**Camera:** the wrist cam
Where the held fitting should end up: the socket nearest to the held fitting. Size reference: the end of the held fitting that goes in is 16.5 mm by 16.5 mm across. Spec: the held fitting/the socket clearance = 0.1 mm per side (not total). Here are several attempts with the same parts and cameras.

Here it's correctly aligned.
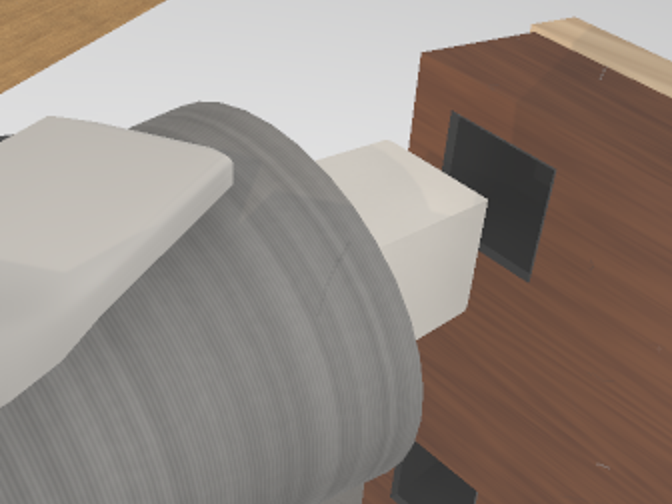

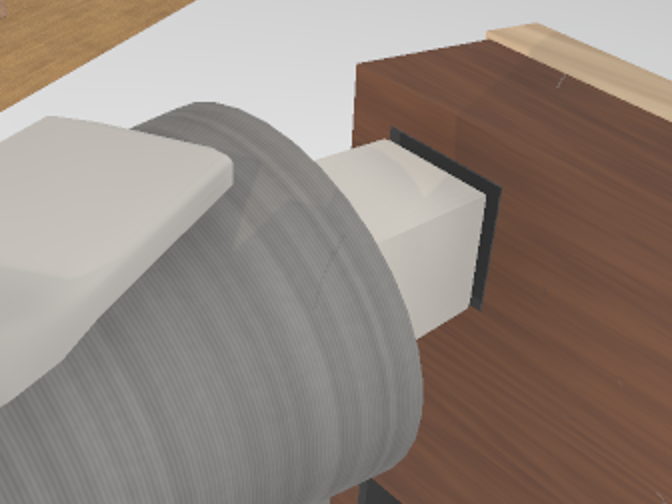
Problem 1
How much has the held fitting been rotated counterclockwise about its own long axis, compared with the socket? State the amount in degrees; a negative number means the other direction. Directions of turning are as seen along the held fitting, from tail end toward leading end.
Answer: 0
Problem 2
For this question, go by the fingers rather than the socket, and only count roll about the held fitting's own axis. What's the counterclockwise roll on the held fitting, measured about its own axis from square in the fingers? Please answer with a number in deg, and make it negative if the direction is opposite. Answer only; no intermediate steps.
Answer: 2
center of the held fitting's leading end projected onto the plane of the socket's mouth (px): x=436, y=219

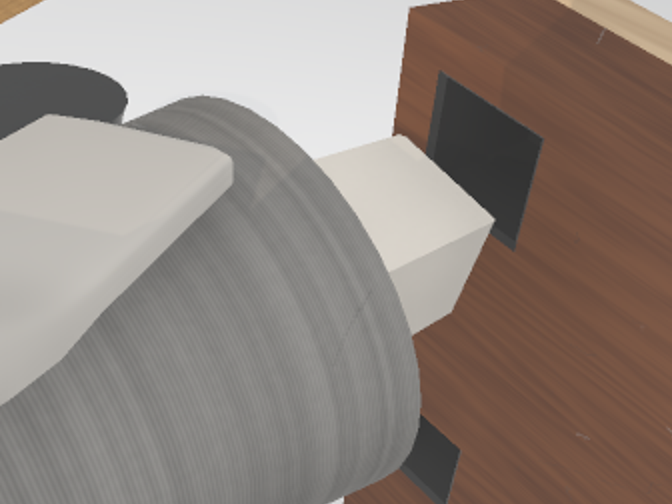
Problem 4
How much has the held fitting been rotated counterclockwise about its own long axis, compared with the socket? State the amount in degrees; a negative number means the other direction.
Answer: -9
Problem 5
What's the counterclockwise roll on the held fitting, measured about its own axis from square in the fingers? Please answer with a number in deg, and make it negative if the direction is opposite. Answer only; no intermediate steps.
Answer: -13
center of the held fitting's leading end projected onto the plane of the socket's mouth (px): x=484, y=198
